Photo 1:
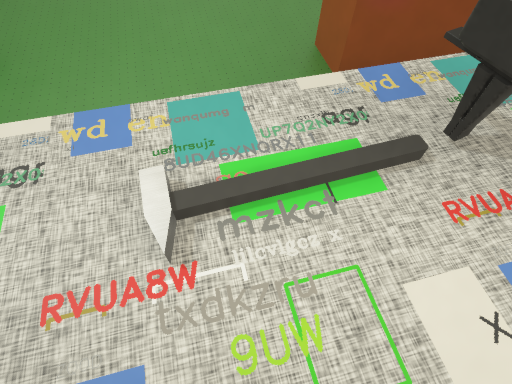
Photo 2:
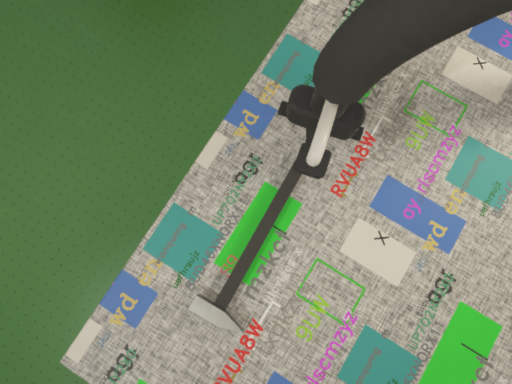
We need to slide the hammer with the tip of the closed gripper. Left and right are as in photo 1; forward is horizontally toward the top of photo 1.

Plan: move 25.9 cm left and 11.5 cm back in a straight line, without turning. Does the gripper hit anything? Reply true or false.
true
